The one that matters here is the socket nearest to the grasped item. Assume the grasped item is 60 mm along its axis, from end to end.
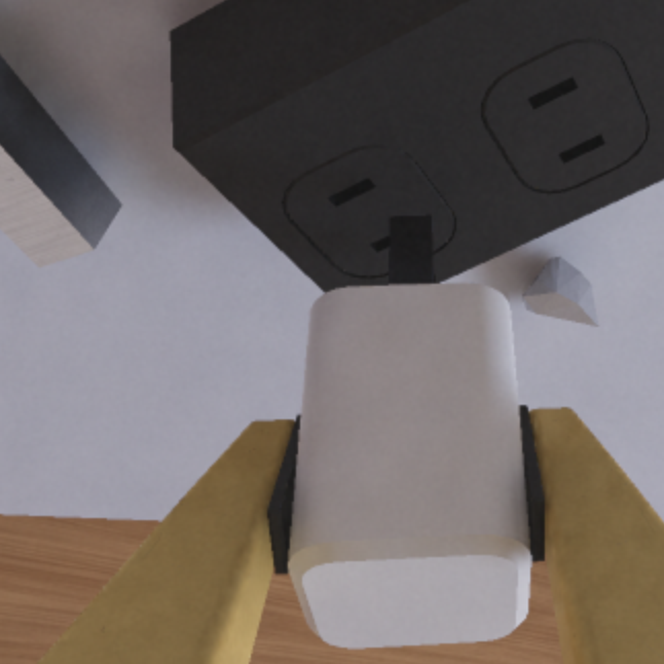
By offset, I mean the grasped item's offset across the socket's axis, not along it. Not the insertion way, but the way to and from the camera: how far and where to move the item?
2 mm closer to the camera
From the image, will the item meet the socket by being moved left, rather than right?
Yes
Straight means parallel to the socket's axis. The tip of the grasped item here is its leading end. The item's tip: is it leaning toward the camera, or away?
away
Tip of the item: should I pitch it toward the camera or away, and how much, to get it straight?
Toward, 4°
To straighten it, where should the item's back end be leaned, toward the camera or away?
It should be leaned away from the camera.
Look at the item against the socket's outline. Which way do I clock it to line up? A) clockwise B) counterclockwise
B
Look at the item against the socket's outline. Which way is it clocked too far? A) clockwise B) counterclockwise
A
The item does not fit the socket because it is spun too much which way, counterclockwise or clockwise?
clockwise
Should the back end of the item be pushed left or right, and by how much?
Right, 8°
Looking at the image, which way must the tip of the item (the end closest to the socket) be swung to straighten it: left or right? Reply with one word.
left
